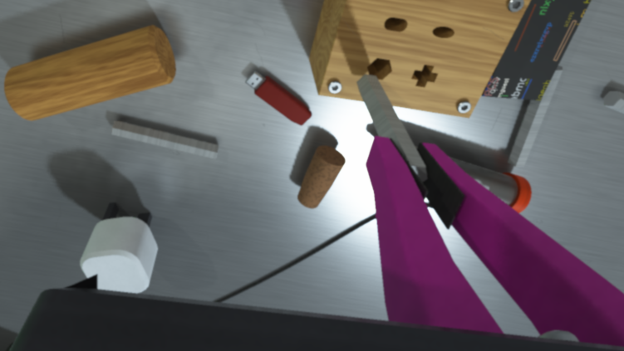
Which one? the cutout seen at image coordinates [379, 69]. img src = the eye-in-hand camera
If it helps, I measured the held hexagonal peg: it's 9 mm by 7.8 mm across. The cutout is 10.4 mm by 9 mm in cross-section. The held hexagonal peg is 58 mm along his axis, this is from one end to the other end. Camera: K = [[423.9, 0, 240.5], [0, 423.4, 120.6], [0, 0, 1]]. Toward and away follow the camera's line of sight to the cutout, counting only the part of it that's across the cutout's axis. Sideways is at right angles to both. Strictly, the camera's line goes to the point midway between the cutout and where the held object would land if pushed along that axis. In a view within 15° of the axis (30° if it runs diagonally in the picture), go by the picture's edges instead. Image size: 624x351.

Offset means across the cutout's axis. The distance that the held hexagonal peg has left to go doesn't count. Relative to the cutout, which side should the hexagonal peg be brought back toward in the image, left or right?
Right
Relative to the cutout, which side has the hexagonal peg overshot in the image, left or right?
Left
